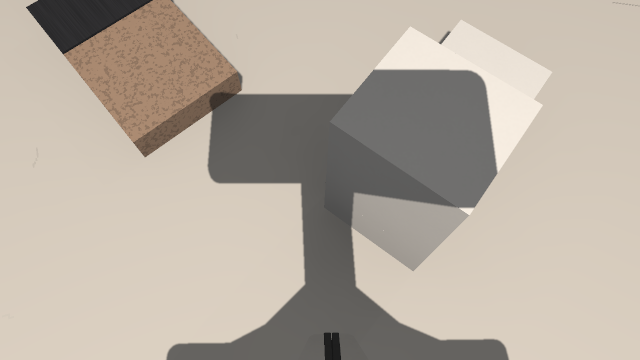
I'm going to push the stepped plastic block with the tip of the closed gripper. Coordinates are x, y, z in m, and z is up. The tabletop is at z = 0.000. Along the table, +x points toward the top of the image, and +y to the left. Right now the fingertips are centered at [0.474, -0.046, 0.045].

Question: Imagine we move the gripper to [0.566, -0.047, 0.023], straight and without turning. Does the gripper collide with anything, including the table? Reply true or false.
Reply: true

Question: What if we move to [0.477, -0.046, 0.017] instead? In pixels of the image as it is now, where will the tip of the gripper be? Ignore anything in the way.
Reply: [327, 336]
